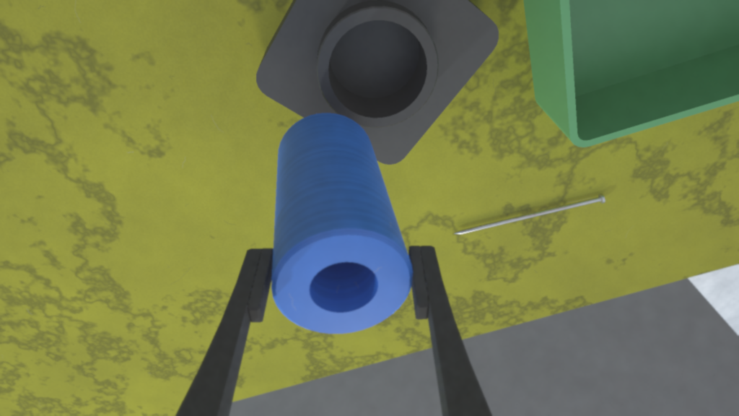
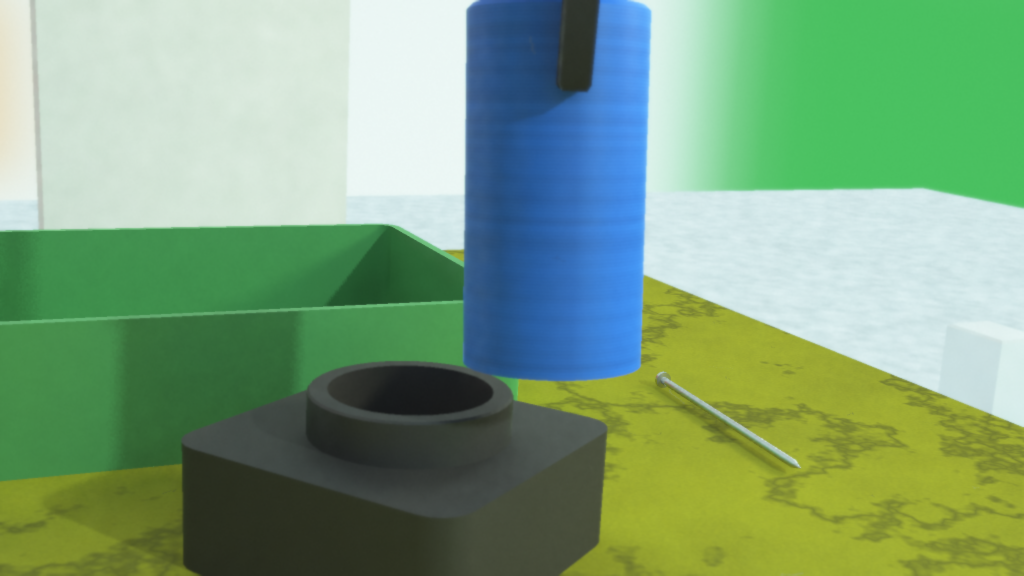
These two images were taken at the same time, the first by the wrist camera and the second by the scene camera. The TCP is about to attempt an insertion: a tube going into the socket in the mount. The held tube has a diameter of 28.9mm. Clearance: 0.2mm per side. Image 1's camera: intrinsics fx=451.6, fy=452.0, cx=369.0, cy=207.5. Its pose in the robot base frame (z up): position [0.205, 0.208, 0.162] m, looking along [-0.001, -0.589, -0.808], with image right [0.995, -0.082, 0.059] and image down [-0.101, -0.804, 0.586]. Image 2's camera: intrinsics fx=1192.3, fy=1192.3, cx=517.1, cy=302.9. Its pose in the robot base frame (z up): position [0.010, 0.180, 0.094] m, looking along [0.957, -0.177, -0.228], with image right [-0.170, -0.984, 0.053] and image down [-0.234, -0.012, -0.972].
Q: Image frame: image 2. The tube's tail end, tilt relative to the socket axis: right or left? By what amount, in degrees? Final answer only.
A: 2° left

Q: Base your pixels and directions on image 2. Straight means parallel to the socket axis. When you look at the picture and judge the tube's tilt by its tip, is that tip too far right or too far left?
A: The tip is too far right.

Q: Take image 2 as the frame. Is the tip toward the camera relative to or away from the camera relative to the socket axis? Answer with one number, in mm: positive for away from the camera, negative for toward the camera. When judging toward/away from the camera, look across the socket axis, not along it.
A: -15

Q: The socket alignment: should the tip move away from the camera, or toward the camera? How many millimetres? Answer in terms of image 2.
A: 15 mm away

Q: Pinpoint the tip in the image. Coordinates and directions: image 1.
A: [326, 157]

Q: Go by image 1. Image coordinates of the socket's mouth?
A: [378, 72]

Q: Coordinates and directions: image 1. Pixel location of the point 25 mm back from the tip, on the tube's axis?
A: [332, 202]

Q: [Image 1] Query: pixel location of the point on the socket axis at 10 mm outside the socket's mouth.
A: [380, 84]

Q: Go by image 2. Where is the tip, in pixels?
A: [551, 362]

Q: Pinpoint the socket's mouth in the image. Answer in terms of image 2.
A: [410, 388]

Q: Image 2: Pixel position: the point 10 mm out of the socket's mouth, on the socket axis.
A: [412, 334]

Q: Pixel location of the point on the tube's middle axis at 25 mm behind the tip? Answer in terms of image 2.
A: [554, 208]

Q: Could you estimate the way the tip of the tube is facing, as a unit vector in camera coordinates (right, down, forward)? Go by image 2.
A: [-0.02, 0.99, 0.15]

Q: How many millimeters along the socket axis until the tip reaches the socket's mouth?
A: 10 mm

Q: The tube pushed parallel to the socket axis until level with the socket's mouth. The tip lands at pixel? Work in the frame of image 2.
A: [547, 422]

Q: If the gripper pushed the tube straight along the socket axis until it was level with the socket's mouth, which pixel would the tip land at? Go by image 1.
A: [326, 141]

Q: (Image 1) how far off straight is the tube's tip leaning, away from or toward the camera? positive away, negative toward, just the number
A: +2°

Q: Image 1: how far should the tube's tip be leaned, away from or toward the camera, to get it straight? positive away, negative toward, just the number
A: -2°

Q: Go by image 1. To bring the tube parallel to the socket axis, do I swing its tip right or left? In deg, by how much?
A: 5° right

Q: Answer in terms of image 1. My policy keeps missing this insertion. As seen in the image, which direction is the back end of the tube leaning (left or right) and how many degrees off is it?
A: Right, 5 degrees
